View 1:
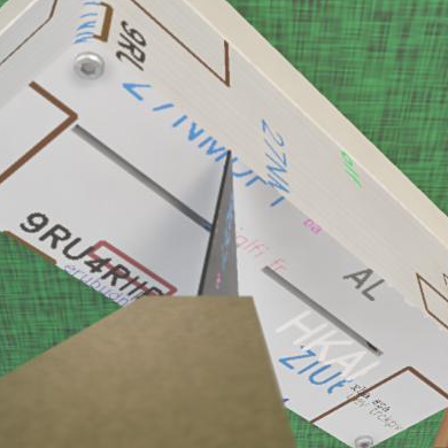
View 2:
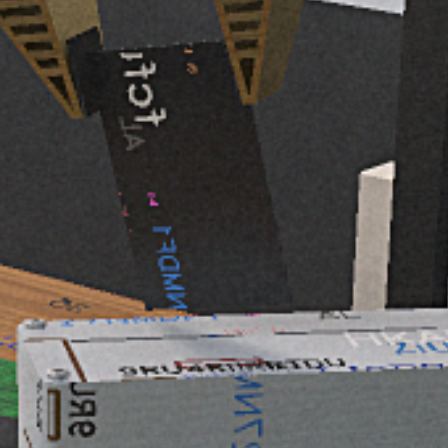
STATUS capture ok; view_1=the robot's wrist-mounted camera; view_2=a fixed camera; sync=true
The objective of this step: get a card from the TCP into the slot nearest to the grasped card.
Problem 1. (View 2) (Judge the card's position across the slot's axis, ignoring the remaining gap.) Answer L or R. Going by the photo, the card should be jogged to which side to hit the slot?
L

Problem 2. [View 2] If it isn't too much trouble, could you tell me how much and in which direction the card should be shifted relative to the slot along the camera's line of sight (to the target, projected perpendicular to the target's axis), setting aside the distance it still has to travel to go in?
10 mm toward the camera

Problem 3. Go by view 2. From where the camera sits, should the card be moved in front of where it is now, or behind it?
in front

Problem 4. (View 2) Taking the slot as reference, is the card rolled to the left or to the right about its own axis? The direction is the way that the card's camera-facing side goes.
left

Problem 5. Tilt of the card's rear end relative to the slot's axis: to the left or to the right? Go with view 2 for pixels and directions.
left

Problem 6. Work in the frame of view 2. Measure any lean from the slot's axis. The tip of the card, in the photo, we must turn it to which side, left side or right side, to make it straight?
left

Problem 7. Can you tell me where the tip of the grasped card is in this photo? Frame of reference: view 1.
[234, 245]

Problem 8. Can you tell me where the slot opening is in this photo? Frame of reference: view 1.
[161, 192]

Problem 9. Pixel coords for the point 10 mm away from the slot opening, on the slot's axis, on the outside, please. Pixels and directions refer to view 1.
[159, 219]

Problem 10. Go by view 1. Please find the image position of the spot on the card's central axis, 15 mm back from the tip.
[229, 279]

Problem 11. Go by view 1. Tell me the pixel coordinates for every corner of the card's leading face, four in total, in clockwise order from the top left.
[228, 154], [231, 154], [240, 326], [237, 326]

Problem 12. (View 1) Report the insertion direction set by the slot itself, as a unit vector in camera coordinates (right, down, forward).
[-0.10, -0.63, 0.77]

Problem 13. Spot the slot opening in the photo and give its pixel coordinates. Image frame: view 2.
[157, 338]

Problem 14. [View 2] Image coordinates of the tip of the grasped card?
[218, 307]

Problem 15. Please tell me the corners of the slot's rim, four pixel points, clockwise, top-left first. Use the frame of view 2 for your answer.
[69, 340], [242, 333], [243, 336], [70, 342]

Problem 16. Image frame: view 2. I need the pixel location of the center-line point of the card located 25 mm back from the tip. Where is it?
[202, 233]

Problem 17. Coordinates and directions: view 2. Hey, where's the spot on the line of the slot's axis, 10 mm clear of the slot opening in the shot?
[158, 308]

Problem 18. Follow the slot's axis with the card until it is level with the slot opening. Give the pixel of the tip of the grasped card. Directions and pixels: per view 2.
[217, 330]

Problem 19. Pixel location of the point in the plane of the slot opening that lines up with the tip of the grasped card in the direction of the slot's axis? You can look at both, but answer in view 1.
[233, 224]
